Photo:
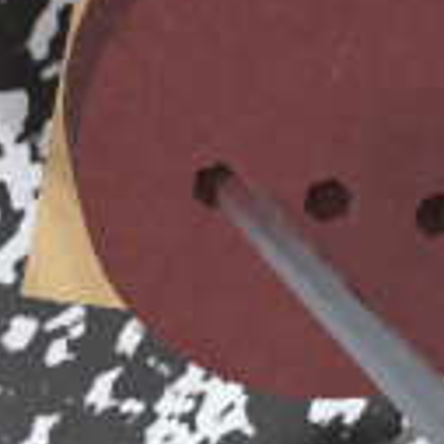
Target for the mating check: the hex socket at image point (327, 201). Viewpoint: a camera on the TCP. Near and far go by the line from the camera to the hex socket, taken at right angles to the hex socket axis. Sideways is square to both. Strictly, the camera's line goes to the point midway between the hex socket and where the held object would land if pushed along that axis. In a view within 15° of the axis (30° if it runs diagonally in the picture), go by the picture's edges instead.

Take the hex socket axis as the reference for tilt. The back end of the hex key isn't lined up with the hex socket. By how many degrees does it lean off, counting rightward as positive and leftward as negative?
+8.5°

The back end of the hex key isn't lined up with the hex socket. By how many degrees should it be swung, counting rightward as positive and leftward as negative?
-8.5°

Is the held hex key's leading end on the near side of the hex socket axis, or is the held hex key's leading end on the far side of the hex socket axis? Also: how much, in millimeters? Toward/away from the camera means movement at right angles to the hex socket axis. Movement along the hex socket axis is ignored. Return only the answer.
7.6 mm to the near side

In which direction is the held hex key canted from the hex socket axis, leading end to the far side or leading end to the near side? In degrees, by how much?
8.5° to the near side

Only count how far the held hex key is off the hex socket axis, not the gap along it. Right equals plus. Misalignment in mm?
-5.6 mm

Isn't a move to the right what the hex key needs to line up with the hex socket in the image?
Yes

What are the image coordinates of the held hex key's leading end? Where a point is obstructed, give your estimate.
[234, 192]

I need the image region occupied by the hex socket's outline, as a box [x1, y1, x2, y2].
[304, 179, 350, 222]

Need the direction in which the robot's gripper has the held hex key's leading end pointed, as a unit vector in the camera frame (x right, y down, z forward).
[-0.19, -0.42, 0.89]

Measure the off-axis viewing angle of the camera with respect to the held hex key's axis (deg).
33.2

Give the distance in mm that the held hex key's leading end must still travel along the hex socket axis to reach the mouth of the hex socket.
7.3 mm

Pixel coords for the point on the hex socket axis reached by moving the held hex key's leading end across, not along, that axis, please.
[351, 238]

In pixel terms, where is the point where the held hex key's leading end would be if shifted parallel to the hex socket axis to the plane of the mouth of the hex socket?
[217, 157]
